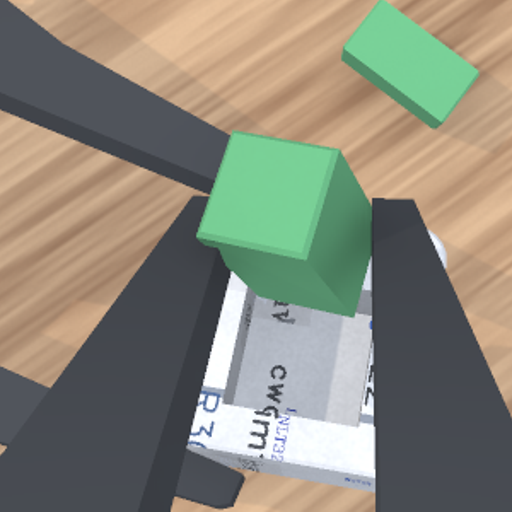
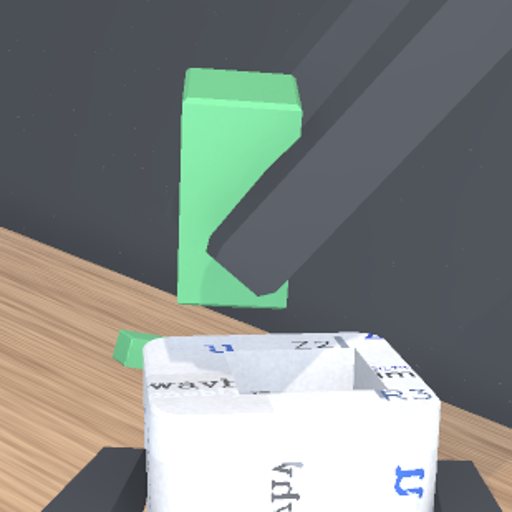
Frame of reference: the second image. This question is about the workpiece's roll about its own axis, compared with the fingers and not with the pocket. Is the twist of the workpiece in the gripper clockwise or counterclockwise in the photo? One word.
clockwise
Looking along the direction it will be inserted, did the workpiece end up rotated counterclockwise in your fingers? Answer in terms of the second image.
No
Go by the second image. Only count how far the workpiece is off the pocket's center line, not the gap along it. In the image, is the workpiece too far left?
Yes
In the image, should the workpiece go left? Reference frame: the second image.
No
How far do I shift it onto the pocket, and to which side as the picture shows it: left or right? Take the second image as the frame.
10.4 mm to the right
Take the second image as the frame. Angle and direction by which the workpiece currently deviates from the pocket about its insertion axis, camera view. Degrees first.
6° clockwise
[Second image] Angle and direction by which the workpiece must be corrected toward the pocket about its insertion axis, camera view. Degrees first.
6° counterclockwise
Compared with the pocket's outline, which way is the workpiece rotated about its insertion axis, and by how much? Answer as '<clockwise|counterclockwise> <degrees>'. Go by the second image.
clockwise 6
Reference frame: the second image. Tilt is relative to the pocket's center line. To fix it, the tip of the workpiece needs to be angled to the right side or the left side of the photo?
It needs to be angled to the right side.
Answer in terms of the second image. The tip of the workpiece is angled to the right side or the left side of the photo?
It is angled to the left side.
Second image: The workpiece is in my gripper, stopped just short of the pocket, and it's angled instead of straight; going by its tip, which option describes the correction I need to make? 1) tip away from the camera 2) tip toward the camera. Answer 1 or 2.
2
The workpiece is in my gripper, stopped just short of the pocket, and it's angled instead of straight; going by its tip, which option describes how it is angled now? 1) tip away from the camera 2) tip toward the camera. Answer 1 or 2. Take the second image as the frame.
1
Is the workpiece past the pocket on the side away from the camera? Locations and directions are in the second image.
No
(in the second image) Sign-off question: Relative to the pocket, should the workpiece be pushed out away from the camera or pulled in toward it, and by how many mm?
Out away from the camera, 0.8 mm
